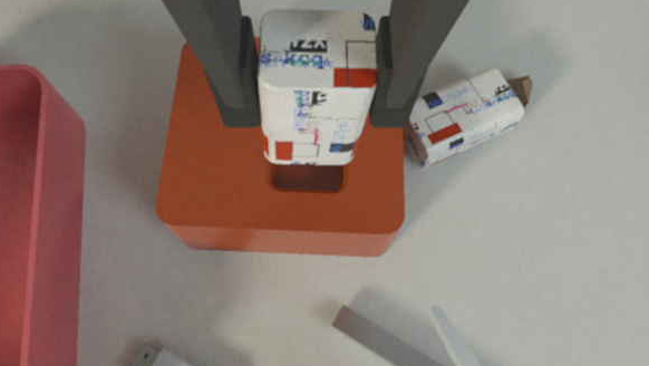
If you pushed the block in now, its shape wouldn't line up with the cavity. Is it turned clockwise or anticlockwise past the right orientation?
It's turned anticlockwise past it.
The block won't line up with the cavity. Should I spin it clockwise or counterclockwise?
Spin it 2.5° clockwise.
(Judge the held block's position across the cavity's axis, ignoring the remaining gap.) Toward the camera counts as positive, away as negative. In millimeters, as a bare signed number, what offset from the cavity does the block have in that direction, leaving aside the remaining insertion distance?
8
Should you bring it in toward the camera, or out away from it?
Out away from it
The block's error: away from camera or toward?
Toward the camera.
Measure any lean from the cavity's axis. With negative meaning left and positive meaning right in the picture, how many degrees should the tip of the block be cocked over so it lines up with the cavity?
2.9°
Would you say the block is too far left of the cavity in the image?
No
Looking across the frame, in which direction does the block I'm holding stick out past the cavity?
To the right.
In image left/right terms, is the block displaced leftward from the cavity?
No
